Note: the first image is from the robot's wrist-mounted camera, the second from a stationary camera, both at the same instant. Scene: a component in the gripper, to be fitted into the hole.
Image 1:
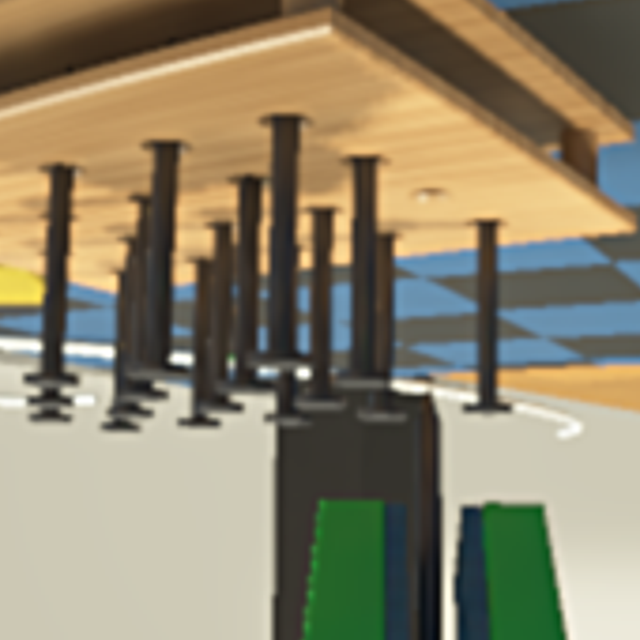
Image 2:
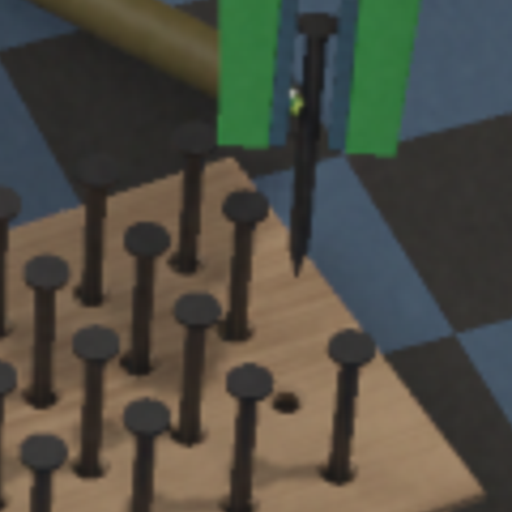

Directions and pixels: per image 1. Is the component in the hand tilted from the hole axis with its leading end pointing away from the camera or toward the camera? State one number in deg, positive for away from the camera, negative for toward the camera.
+21
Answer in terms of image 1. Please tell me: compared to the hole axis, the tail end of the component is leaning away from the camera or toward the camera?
Toward
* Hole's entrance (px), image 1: [431, 195]
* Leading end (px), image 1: [429, 388]
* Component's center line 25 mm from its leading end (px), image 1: [430, 605]
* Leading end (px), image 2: [296, 276]
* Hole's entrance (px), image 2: [286, 399]
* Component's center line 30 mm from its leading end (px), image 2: [314, 59]
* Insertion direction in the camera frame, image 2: [0.08, 0.64, 0.76]
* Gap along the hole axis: 22.1 mm
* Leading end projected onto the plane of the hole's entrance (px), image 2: [285, 395]
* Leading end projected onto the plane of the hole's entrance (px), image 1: [429, 193]
